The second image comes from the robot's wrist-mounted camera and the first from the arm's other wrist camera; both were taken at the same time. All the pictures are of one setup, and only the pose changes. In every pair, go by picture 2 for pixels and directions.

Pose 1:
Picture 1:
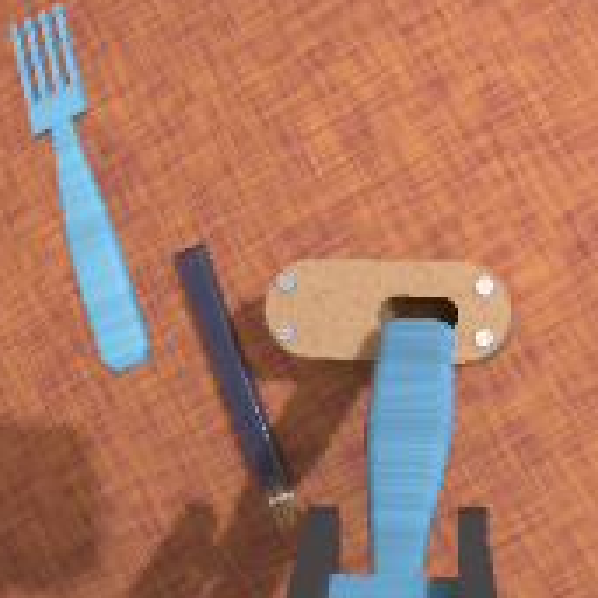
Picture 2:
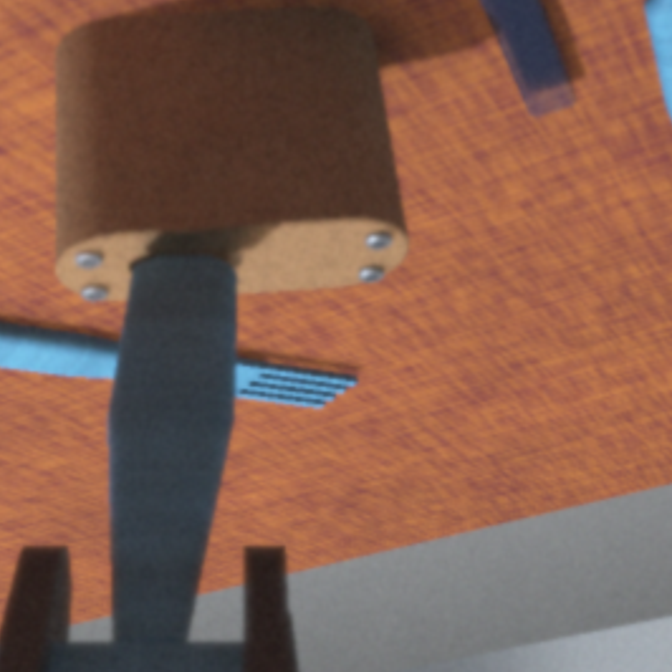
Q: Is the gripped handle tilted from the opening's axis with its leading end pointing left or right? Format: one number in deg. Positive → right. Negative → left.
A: 5
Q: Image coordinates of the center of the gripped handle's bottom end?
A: x=185, y=265
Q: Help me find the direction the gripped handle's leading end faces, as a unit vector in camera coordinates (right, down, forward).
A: [0.00, -0.40, 0.92]

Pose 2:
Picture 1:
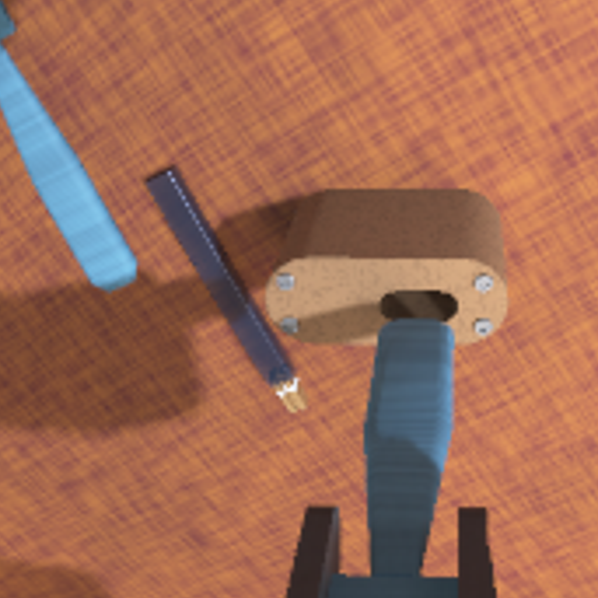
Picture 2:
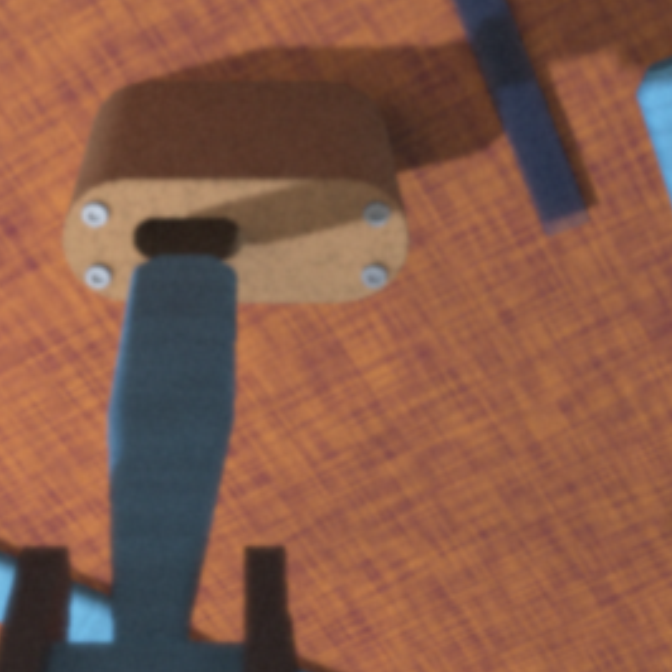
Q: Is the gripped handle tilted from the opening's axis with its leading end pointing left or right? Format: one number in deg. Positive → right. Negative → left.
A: 0
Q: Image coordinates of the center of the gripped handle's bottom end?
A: x=185, y=265
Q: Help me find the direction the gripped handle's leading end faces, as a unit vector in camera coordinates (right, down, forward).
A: [0.00, -0.40, 0.92]

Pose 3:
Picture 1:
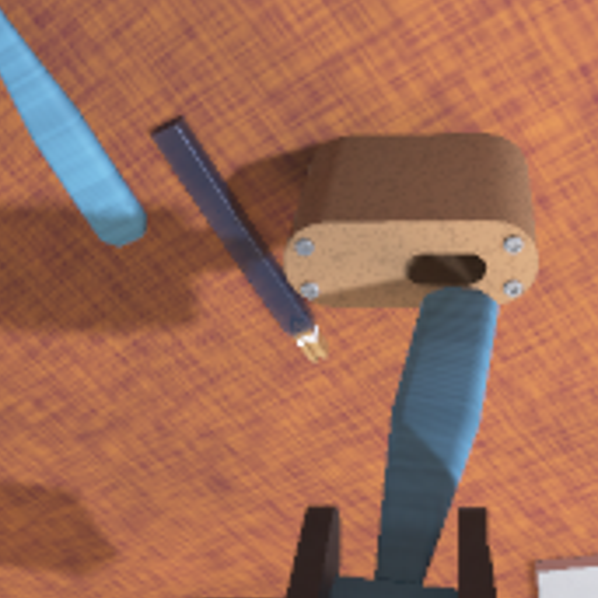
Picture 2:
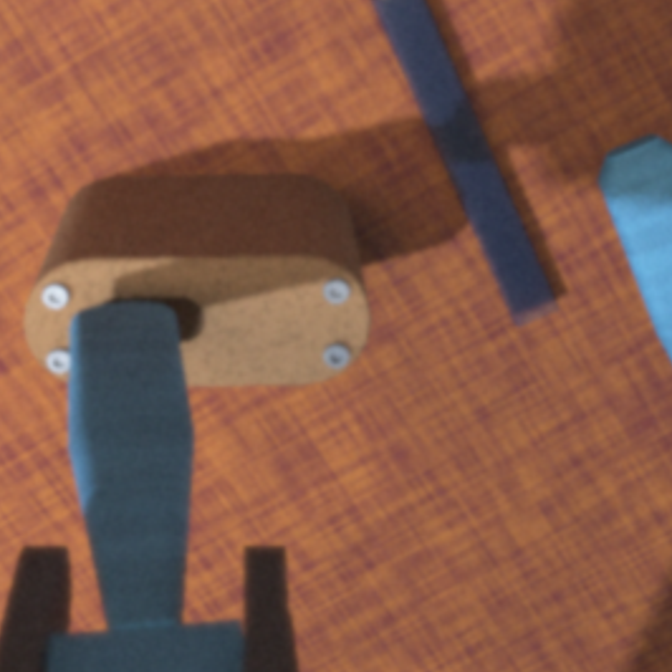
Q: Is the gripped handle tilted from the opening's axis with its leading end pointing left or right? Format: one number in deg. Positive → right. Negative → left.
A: -7
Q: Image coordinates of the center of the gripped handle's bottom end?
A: x=122, y=313
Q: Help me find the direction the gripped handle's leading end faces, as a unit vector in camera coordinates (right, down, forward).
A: [-0.13, -0.27, 0.95]
